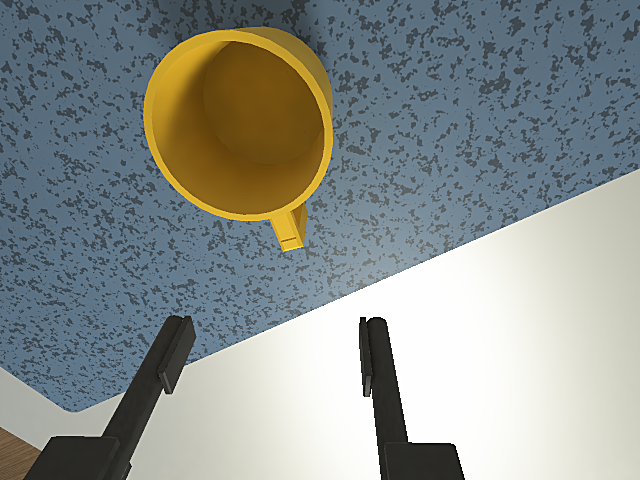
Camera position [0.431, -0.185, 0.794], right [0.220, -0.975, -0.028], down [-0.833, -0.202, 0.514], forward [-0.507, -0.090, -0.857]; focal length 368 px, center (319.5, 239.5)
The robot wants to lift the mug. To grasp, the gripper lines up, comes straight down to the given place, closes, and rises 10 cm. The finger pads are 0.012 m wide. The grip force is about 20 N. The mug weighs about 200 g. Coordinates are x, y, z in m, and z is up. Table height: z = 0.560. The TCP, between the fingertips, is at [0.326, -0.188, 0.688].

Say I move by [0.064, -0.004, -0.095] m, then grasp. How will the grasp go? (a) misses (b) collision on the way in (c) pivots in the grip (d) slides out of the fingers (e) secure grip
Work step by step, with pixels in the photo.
Open fingertips: [265, 112] and [389, 111]
Their height above the table: 0.033 m
Way in: clear.
The fingers overlap it by 0.043 m from their tips.
Width at the pads: 0.003 m
Once gripped, the pads press on it head-on.
Weight: about 200 g
Center of mass: [261, 125], 0.038 m horizontally from the middle of where it's gripped
The pads can hold that.
Answer: e

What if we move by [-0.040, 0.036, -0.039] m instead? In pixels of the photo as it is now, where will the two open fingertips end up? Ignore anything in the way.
[145, 315] and [267, 315]

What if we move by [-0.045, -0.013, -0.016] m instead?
[227, 371] and [358, 373]

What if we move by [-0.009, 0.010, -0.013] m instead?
[178, 315] and [328, 316]

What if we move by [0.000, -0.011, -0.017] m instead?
[232, 303] and [382, 304]

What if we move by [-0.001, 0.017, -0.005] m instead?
[156, 311] and [316, 312]

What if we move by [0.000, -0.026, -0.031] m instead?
[269, 288] and [407, 289]

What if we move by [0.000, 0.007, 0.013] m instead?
[163, 348] and [343, 350]

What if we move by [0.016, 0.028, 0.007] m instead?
[110, 293] and [294, 294]
